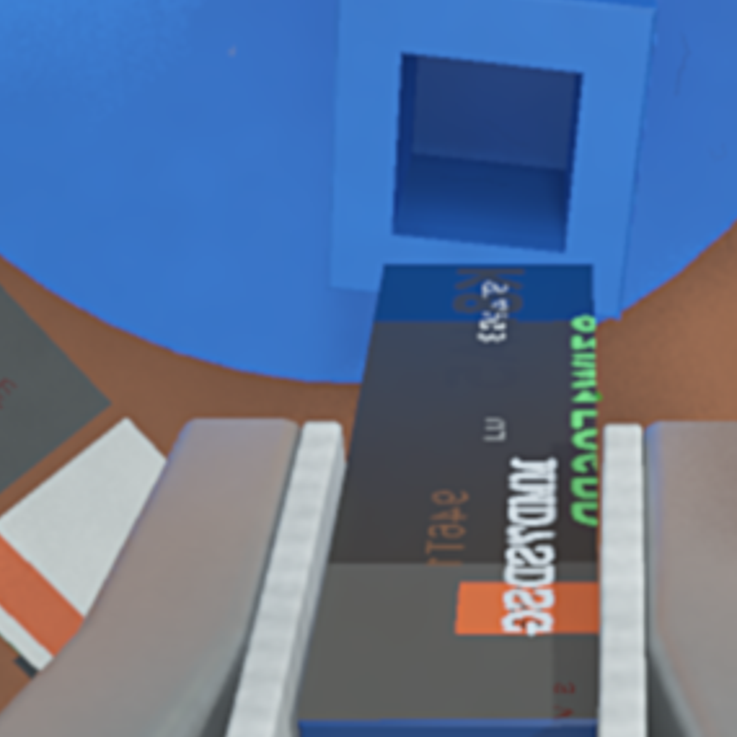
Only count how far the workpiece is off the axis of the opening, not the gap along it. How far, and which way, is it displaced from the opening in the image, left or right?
2.4 mm right
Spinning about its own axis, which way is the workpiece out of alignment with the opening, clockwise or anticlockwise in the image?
It's out anticlockwise.
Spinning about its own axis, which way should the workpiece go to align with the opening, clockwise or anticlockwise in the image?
It should go clockwise.
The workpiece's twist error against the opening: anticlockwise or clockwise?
The twist error is anticlockwise.
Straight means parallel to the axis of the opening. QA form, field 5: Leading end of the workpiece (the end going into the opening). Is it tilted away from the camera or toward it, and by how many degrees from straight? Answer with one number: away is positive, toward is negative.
-6°
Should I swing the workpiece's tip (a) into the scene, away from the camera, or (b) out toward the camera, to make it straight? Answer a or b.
a
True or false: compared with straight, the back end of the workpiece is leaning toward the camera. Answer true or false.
false
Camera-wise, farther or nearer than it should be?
Farther
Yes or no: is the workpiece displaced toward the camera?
No
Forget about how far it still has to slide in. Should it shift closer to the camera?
Yes
